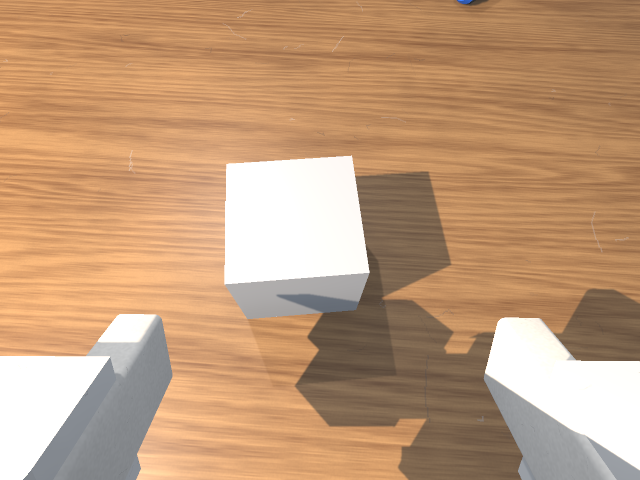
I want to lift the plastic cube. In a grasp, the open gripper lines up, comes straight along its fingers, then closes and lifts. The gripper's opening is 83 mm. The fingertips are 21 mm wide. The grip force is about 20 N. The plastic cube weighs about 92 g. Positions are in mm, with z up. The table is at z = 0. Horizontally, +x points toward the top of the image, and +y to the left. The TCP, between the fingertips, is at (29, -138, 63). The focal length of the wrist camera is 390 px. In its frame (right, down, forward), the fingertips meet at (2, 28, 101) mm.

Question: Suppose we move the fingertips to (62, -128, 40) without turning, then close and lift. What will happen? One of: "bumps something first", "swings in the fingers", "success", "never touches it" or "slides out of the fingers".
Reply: success

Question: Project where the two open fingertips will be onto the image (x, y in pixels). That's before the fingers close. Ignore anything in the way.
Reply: (178, 261) and (418, 263)

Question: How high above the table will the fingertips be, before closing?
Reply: 40 mm
